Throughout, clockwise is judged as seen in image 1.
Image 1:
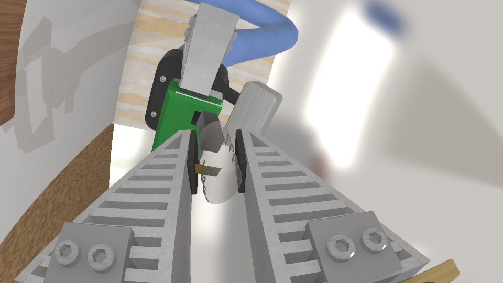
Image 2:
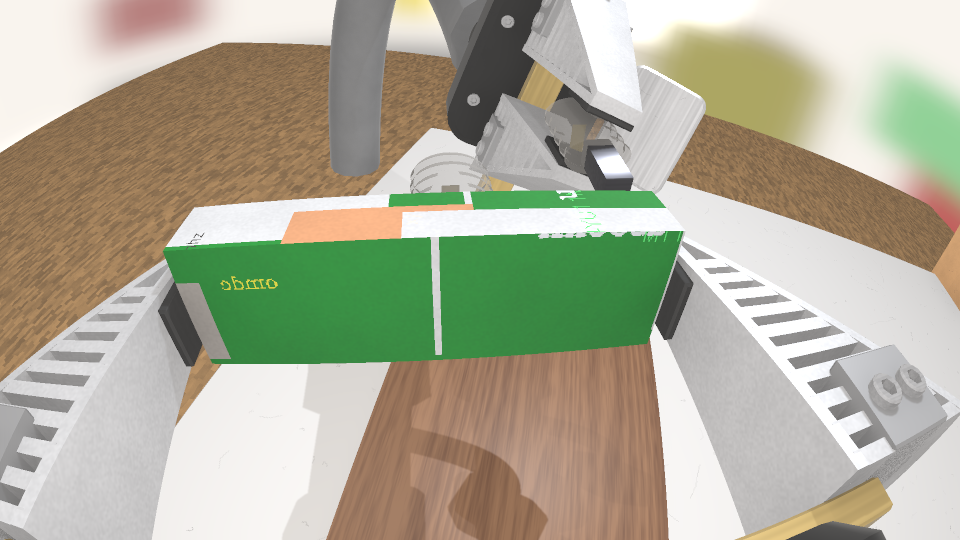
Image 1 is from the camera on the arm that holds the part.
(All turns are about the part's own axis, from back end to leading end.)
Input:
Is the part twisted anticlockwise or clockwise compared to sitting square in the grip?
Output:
clockwise
